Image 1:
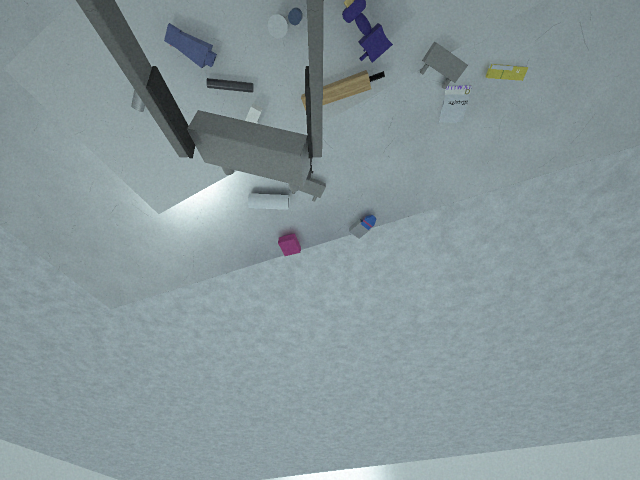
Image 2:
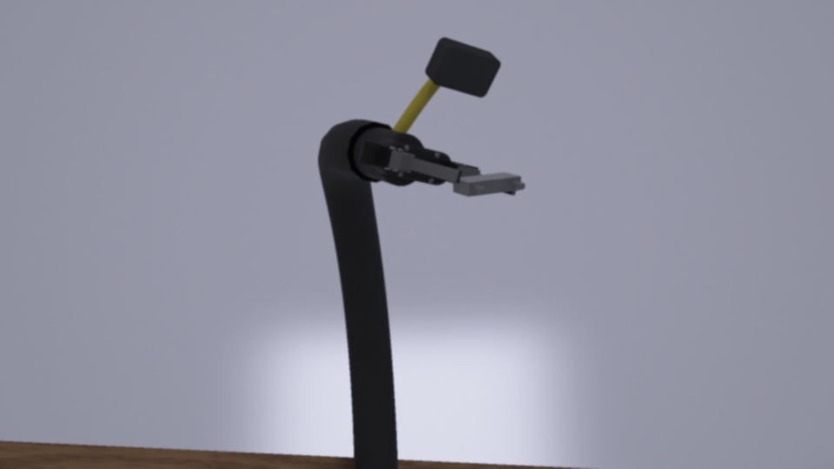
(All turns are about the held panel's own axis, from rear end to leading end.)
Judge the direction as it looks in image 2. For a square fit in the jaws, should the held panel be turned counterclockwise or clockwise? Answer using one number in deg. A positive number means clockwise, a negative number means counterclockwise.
16.1
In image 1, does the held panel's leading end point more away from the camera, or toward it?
away
